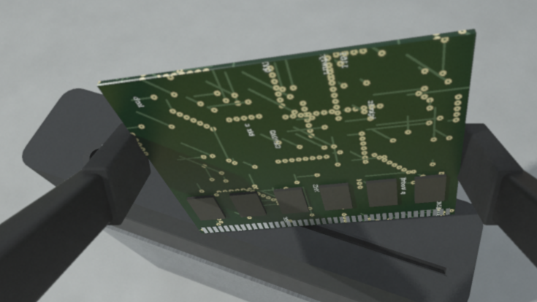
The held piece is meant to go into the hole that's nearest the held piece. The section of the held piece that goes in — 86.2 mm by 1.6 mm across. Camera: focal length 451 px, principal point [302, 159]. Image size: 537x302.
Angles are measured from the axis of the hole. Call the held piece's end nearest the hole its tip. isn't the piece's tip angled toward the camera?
yes

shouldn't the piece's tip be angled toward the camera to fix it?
no

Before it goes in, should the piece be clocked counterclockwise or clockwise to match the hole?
clockwise

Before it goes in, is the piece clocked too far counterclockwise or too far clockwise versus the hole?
counterclockwise

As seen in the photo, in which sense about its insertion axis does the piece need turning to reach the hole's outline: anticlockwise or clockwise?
clockwise

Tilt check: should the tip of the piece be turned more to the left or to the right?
left

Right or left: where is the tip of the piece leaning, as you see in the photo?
right
